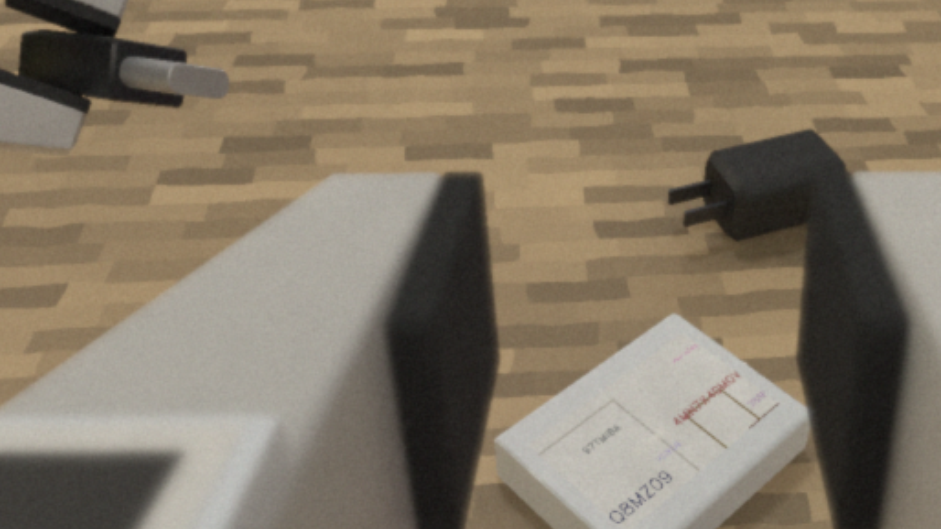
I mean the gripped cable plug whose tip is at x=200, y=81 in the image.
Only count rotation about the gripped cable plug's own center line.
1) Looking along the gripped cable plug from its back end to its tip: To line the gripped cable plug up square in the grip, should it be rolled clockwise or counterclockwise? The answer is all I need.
counterclockwise
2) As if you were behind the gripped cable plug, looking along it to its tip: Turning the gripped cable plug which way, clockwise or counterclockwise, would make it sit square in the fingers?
counterclockwise
